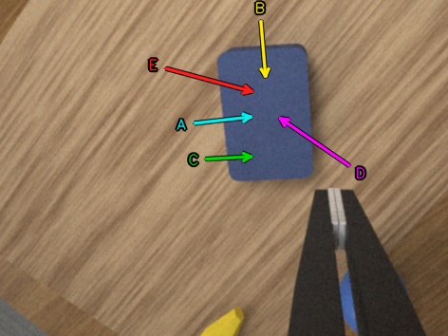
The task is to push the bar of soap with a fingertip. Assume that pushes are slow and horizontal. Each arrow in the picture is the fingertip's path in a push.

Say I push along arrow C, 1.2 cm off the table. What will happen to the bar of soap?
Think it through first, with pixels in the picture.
The push goes from (206, 159) to (250, 156).
In the picture, it goes mostly right.
The center of mass is at (268, 111).
The push's line passes below the center of mass.
Pushing right, below the center of mass, turns it counterclockwise.
Answer: It slides, and turns counterclockwise by about 20° (seen from above).
